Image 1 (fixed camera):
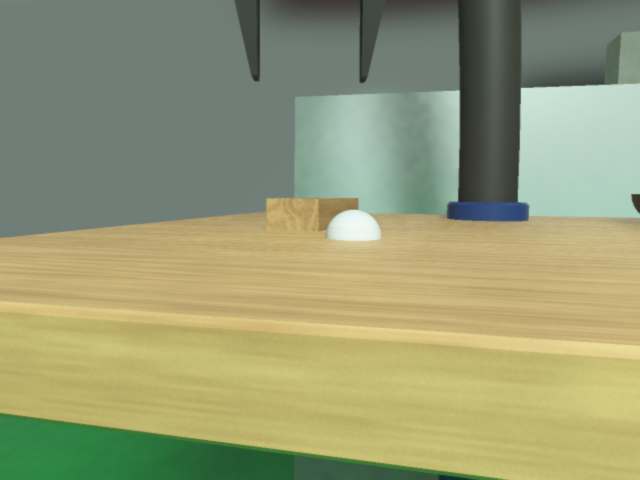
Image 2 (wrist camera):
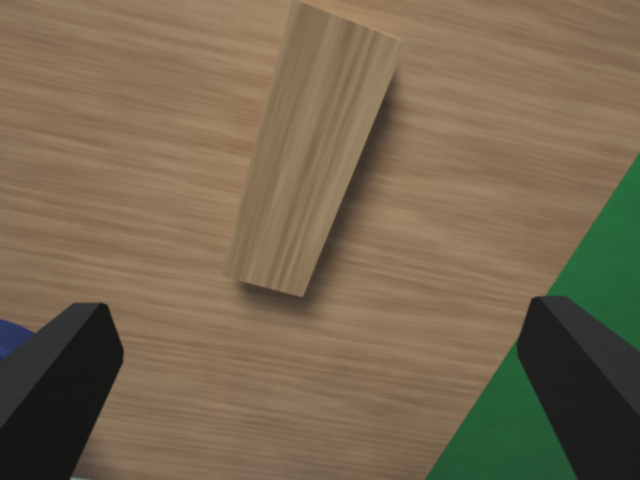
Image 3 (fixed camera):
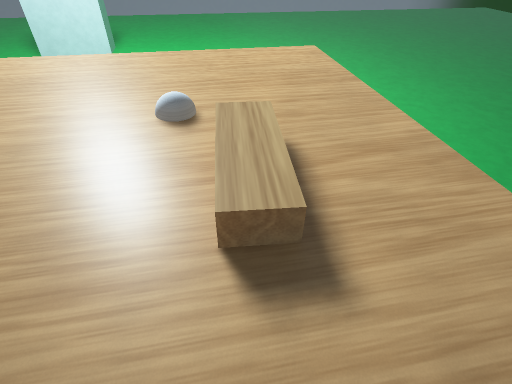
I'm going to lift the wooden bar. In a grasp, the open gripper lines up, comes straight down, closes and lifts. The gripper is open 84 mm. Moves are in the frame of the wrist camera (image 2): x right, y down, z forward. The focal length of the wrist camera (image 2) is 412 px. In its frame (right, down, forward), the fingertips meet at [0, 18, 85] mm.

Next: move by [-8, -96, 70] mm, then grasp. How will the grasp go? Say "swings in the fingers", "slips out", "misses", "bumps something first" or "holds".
holds

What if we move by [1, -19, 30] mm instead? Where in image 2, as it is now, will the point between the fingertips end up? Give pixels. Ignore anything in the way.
[324, 234]
